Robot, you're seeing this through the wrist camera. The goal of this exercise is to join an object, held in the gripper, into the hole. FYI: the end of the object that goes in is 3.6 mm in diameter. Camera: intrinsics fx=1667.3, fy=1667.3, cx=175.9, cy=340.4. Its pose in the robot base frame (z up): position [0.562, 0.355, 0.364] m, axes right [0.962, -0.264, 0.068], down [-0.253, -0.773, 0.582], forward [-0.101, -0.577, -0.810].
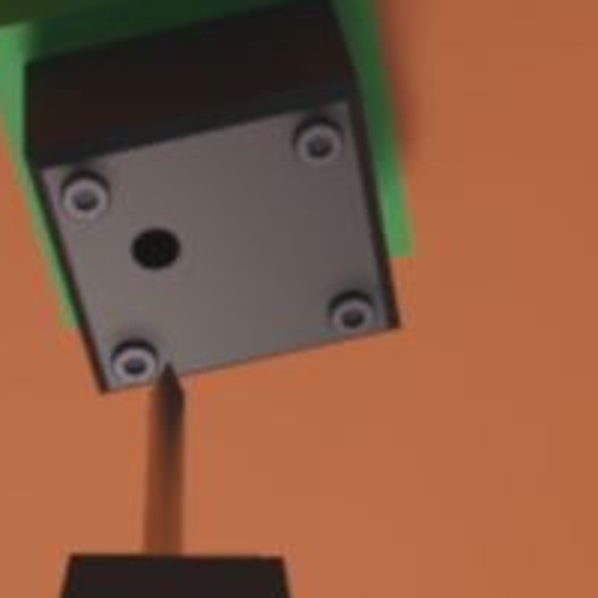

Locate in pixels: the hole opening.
(155, 249)

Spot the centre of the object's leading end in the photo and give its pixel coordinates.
(168, 364)

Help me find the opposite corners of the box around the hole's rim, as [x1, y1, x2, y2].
[130, 227, 180, 270]

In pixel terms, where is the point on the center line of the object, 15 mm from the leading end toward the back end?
(165, 460)

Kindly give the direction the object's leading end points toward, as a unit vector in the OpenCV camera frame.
[0.01, -0.58, 0.82]

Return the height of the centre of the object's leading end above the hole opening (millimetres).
21.6

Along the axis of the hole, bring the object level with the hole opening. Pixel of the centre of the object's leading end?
(155, 248)

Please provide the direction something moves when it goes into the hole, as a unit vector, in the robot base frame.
[0.00, 0.00, -1.00]

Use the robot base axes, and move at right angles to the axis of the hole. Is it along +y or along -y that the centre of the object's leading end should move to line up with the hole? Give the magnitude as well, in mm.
0.1 mm -y

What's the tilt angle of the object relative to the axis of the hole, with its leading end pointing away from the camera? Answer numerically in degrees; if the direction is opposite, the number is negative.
1

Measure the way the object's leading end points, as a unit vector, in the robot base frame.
[0.08, -0.03, -1.00]

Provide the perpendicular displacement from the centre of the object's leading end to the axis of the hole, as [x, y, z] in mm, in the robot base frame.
[-0.1, -0.1, 0.0]

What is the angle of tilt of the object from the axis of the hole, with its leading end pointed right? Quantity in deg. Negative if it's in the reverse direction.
5

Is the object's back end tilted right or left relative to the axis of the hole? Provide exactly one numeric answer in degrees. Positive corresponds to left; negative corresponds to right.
5
